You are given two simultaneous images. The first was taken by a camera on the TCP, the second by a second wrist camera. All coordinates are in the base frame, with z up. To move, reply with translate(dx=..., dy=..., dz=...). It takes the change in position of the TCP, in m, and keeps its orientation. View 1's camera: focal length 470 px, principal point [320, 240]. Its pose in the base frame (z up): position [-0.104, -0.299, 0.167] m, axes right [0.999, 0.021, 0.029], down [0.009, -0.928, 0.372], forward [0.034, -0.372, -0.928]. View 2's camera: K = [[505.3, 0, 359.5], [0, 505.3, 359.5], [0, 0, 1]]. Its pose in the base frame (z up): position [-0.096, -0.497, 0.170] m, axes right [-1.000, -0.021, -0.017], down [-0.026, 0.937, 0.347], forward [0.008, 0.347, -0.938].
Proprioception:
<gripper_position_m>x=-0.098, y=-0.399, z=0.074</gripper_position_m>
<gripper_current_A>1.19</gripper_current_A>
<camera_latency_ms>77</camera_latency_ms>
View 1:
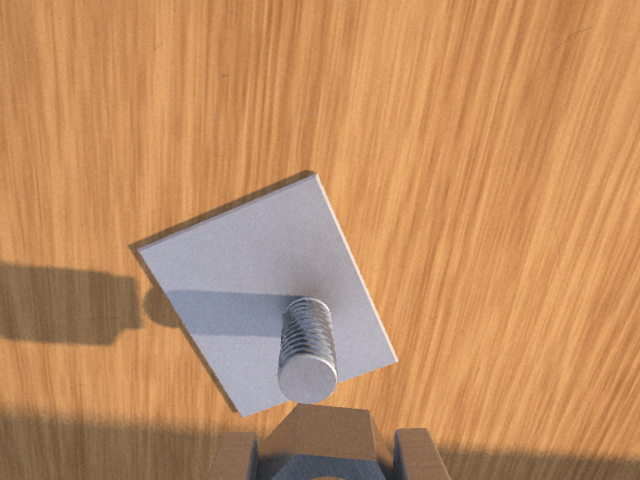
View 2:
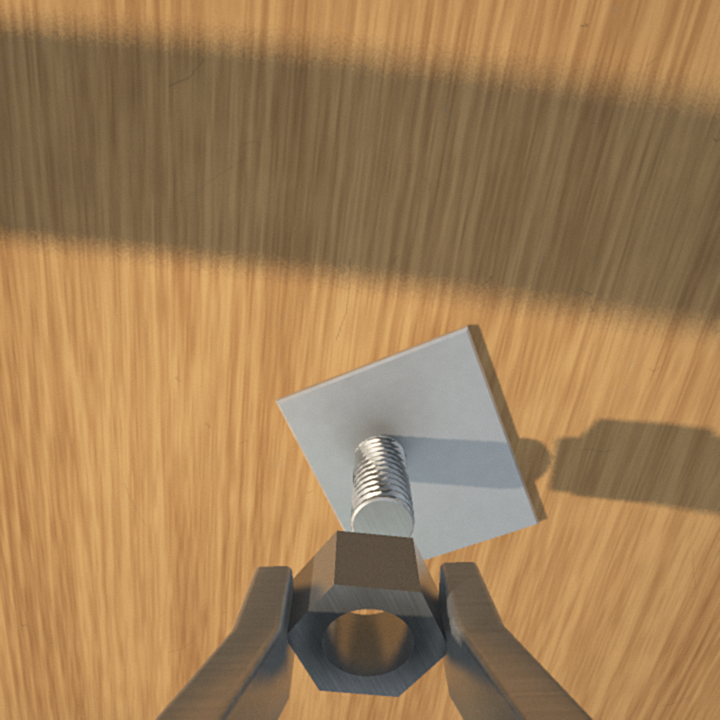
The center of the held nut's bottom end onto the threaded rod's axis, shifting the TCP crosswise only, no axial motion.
translate(dx=-0.005, dy=0.003, dz=0.000)
